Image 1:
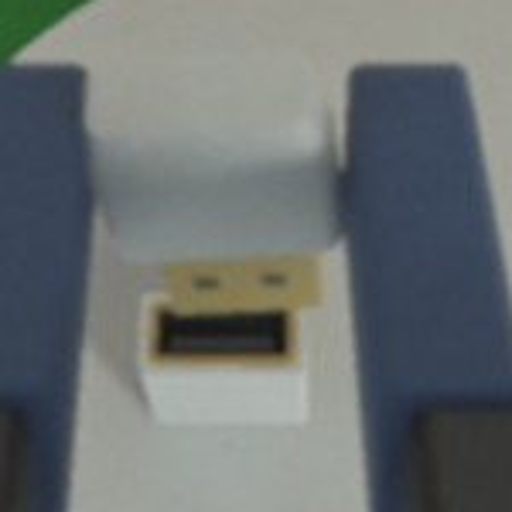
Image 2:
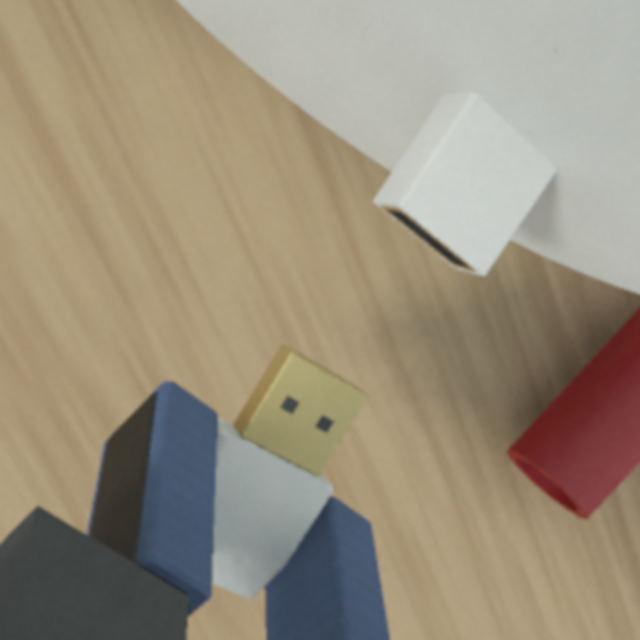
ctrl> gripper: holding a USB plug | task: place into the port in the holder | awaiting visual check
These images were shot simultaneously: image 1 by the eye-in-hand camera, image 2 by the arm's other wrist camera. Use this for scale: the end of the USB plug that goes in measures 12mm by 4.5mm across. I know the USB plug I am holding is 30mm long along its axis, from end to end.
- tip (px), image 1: (248, 286)
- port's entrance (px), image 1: (221, 332)
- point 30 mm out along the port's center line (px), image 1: (200, 199)
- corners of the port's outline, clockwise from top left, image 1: (157, 308), (287, 309), (287, 357), (155, 357)
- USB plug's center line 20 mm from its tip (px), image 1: (216, 166)
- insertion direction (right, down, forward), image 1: [0.06, 0.47, 0.88]
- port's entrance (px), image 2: (428, 238)
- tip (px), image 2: (326, 369)
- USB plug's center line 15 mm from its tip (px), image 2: (262, 471)
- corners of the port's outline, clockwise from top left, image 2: (385, 208), (402, 211), (471, 268), (453, 263)
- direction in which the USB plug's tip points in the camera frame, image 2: [0.51, -0.84, -0.19]
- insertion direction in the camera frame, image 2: [0.55, -0.83, -0.10]
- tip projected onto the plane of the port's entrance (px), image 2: (423, 225)
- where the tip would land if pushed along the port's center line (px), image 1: (257, 369)

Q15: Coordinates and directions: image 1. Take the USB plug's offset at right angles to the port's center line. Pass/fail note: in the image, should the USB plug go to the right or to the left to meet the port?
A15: To the left

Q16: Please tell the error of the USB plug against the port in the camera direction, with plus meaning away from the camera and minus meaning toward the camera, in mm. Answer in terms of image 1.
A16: -4.0 mm

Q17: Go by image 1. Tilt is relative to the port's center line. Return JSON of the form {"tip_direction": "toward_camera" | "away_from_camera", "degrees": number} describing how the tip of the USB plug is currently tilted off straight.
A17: {"tip_direction": "toward_camera", "degrees": 4}

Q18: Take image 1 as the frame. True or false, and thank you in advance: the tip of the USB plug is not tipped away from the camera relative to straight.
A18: True

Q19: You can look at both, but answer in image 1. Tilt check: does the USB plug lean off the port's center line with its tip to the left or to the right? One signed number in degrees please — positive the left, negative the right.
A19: -4

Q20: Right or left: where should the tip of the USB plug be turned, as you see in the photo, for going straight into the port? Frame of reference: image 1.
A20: left

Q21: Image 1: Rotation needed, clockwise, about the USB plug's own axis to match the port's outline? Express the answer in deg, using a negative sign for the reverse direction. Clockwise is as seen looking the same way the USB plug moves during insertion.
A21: 1

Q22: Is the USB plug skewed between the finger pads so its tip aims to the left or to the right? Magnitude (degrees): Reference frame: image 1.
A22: 7° right
